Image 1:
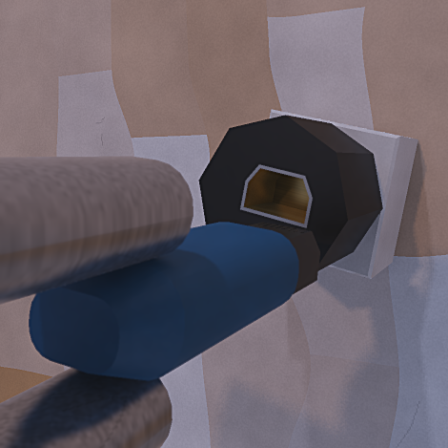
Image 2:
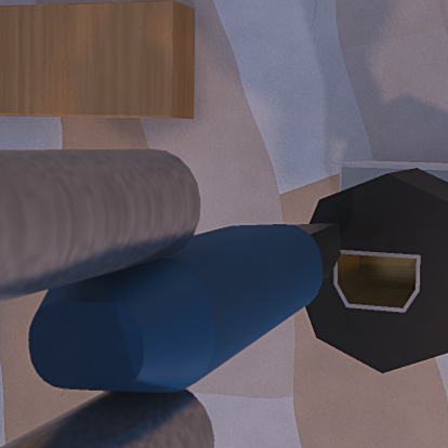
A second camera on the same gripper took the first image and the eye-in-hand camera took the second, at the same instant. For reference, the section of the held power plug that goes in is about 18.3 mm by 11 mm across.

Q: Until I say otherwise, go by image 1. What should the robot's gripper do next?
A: Roll the held power plug 5 degrees clockwise, as seen from its rear end. Shift the held power plug 13.9 mm up in the image and 7.0 mm away from the camera. Then guide it straight in.
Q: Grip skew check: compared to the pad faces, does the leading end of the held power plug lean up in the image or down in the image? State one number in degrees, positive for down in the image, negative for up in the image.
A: 0
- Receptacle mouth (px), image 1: [277, 194]
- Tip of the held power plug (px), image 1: [284, 249]
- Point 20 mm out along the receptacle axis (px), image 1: [234, 200]
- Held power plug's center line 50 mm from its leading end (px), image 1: [105, 316]
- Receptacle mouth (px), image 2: [376, 281]
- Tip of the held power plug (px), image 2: [299, 250]
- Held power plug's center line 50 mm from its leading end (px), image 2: [118, 331]
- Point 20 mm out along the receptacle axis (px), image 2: [346, 306]
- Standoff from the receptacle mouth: 14.8 mm
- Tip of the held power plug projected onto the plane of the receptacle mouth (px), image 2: [326, 238]
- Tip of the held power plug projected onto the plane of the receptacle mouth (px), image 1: [311, 239]
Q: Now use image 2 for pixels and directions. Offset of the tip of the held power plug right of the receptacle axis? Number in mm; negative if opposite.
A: -12.2
